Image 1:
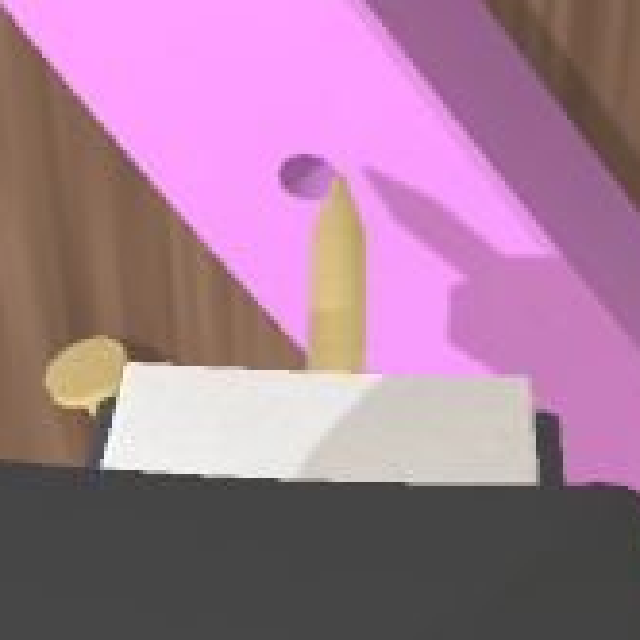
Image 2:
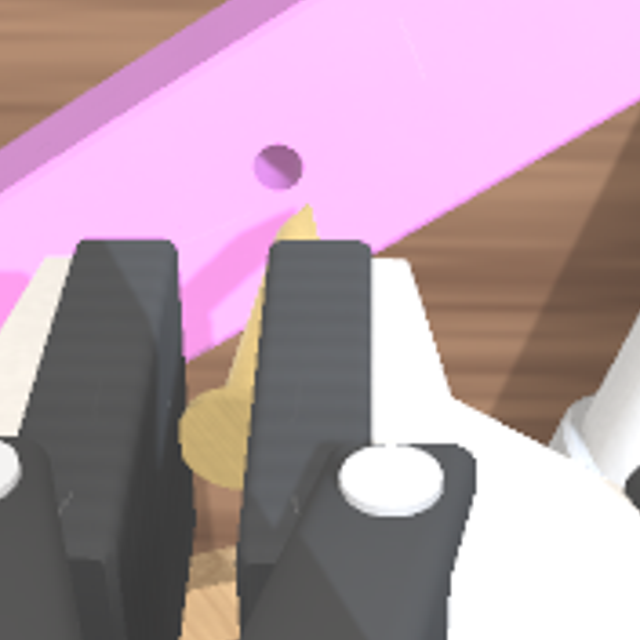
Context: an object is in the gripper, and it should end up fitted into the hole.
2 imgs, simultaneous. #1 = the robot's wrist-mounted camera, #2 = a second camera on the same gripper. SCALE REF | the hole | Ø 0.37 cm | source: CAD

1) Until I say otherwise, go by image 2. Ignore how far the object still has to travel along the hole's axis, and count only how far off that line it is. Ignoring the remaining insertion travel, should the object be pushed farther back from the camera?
No.
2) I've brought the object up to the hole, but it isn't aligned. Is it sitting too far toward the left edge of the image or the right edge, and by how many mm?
The right edge, 3 mm
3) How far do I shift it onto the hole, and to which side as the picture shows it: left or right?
3 mm to the left
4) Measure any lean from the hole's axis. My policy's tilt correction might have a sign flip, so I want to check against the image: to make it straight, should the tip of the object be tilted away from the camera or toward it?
The tip should be tilted away from the camera.
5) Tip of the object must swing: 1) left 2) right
1
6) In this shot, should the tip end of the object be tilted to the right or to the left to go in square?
It should be tilted to the left.
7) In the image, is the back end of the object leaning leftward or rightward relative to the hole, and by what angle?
Leftward, 6°
